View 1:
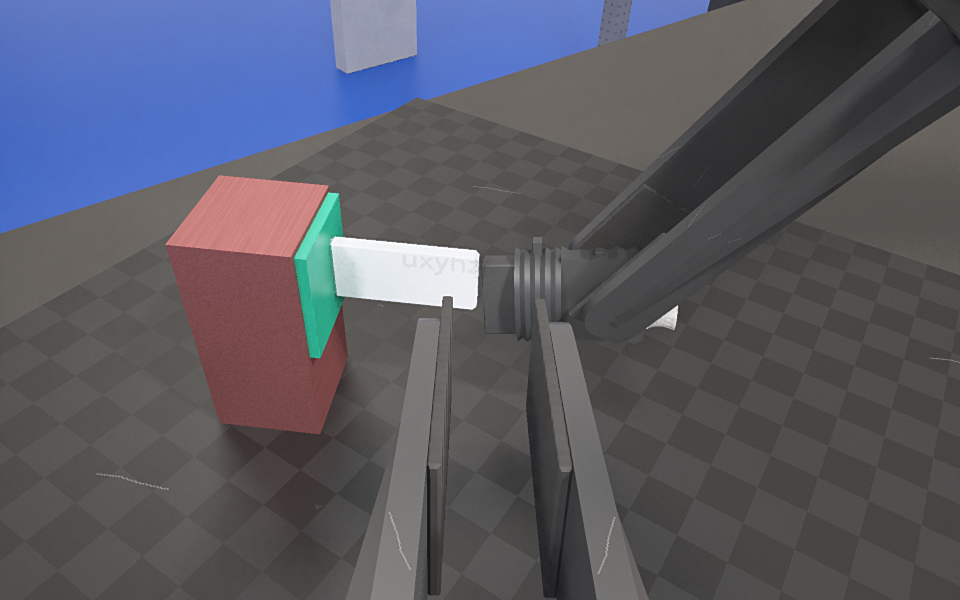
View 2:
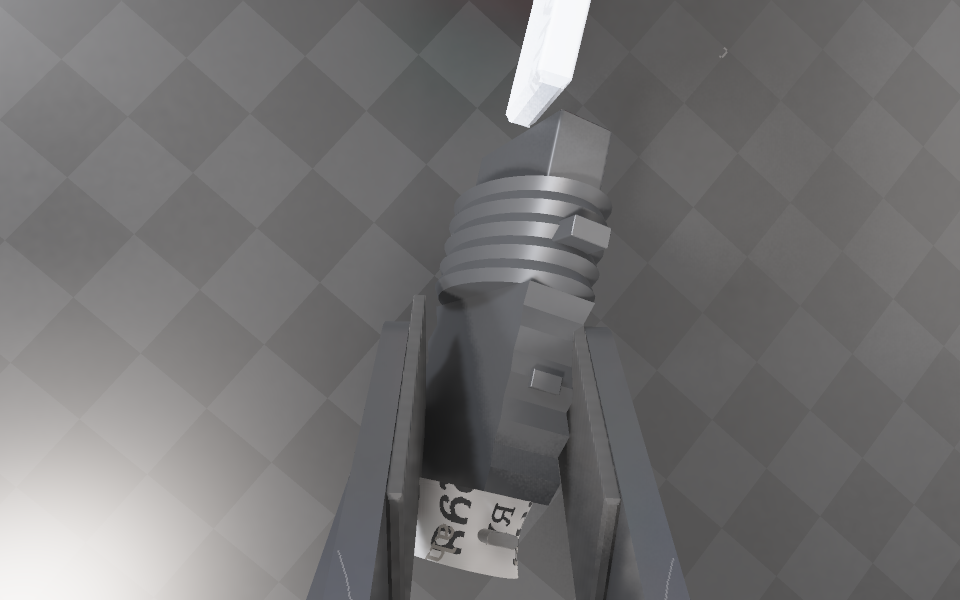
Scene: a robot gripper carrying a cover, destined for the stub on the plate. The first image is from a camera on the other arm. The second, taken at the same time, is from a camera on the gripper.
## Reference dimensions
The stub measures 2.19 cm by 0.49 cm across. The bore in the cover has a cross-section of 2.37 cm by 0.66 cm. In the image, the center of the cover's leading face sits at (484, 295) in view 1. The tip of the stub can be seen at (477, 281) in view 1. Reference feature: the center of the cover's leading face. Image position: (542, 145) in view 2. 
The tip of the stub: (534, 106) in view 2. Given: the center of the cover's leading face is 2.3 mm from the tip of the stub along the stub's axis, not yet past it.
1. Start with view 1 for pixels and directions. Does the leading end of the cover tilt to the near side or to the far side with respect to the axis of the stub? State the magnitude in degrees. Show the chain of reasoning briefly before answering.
If it were straight, the cover would be seen about 87° from end-on
It's seen about 82° from end-on
Its back end leans 87 - 82 = 5° to the near side, so its leading end points to the far side
So: Far side, 5°
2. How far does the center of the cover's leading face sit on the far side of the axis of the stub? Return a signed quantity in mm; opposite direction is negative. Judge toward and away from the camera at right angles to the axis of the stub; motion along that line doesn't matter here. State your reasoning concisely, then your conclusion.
View 1: leading end at (484, 295), stub at (477, 281)
View 2: leading end at (542, 145), stub at (534, 106)
Let g be the gap along the axis, d the offset away from view 1's camera, and s the offset downward in view 1
s ≈ 4.5 mm
In view 1 it looks 2.8 mm out along the axis: 1.0 g + 0.06 d = 2.8
In view 2 it looks 2.7 mm across the axis (right is positive): 0.66 d - 0.75 s = 2.7
Solving: g = 2.2 mm, d = 9.2 mm
So: 9.2
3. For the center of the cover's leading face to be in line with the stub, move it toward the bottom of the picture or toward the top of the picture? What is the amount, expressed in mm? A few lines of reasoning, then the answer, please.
Leading end at (484, 295), stub at (477, 281)
Gap along the axis ≈ 2.3 mm
Pushed straight on, it lands at (478, 294)
Its miss has a component of 13.2 px toward the bottom of the picture
Scale that way ≈ 2.95 px/mm
Offset = 13.2 / 2.95 = 4.5 mm
So: Up, 4.5 mm
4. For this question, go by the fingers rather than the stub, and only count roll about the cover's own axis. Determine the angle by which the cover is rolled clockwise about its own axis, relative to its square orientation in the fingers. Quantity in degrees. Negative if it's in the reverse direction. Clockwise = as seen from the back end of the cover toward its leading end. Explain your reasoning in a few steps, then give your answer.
Across its leading end, its midline runs from (482, 259) to (486, 328)
Square in the fingers, that would run from (480, 269) to (488, 318)
So it's rolled about 25° clockwise
So: 25
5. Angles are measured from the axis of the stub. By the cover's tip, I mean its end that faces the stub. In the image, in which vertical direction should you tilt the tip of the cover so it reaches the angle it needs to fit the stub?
Up
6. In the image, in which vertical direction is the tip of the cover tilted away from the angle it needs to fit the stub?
Down
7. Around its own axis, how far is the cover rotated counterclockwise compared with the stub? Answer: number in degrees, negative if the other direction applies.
-15
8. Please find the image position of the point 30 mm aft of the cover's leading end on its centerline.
(572, 295)
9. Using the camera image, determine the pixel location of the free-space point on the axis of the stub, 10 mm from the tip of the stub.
(507, 284)
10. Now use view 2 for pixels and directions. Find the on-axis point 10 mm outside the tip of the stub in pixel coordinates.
(518, 171)
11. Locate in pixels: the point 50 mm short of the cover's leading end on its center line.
(474, 461)
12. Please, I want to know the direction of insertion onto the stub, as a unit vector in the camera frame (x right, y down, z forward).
[0.24, -0.97, 0.10]
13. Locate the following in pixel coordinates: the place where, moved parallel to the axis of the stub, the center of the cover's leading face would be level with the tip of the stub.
(545, 131)
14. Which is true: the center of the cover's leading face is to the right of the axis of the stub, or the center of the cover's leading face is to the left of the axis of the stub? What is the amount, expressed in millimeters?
Right, 2.6 mm
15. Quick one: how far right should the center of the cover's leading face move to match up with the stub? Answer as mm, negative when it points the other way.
-2.6
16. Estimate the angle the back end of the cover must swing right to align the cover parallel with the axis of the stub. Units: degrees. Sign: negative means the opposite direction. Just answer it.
-1
